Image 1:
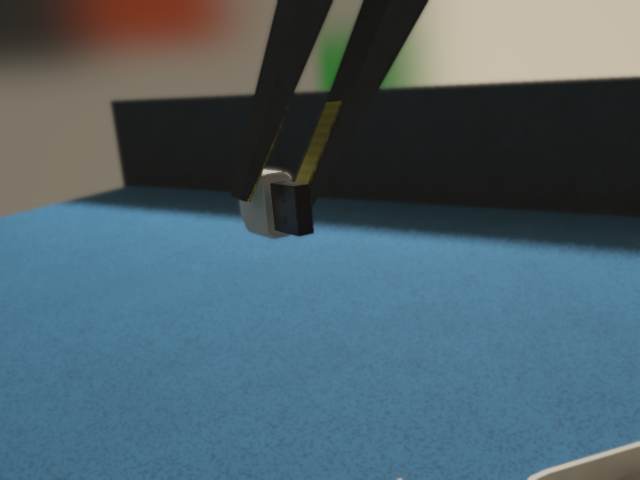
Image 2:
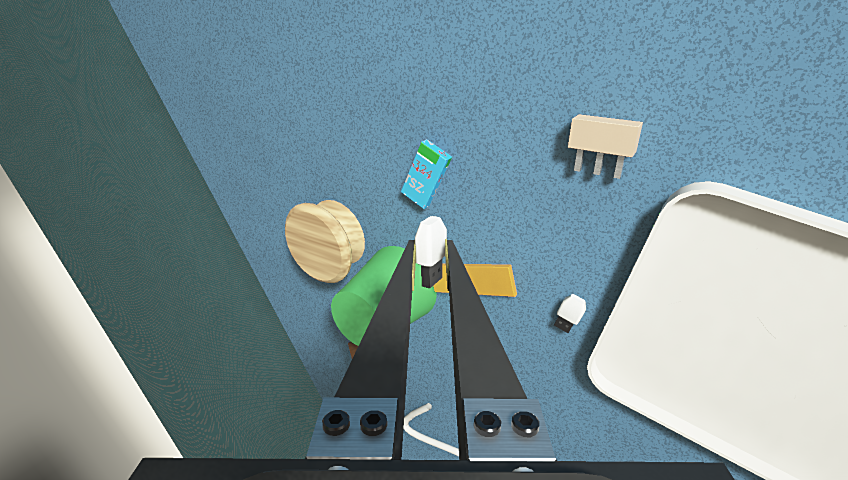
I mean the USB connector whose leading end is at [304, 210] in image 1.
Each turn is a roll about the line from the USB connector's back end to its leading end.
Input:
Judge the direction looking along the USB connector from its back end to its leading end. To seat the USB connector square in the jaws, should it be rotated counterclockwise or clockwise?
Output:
Counterclockwise
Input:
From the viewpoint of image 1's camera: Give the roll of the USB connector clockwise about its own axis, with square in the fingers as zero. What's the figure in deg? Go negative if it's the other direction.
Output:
-30
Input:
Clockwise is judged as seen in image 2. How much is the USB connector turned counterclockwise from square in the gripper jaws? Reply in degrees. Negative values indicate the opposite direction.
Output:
-30
